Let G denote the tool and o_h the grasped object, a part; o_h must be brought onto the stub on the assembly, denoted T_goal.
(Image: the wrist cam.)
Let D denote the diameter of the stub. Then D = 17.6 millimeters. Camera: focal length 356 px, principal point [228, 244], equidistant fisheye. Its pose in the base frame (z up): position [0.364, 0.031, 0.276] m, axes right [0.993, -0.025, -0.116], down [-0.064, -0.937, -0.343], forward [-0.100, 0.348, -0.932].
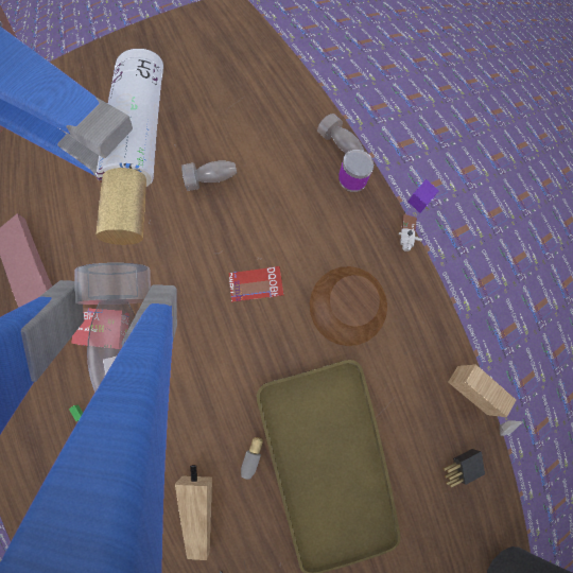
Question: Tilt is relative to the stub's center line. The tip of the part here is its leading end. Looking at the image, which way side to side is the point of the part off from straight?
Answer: Left
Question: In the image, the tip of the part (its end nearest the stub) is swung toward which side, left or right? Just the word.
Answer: left
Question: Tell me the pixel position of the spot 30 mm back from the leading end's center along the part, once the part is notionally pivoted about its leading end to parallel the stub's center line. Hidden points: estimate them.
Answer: [109, 354]
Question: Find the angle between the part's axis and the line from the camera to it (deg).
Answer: 81 degrees
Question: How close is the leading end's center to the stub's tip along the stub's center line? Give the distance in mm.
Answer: 12.0 mm
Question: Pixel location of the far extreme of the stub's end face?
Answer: [118, 244]
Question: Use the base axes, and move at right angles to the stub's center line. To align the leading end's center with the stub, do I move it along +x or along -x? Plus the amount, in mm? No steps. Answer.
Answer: +x, 1.7 mm
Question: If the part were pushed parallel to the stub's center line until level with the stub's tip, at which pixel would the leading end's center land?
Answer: [114, 237]
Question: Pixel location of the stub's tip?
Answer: [119, 237]
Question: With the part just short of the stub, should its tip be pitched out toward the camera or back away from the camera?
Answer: Back away from the camera
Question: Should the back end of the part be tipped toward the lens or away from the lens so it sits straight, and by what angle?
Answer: Toward the lens, 4°
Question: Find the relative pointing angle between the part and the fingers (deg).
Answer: 66 degrees
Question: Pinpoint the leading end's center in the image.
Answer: [112, 269]
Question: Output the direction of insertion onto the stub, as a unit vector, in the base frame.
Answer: [0.00, 1.00, 0.05]
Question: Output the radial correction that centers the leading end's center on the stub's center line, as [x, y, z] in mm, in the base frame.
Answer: [1.7, 0.0, -0.9]
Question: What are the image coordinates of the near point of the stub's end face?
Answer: [120, 229]
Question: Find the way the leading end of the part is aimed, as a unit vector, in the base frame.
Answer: [-0.04, 0.99, 0.15]
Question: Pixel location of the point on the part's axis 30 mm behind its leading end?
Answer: [116, 354]
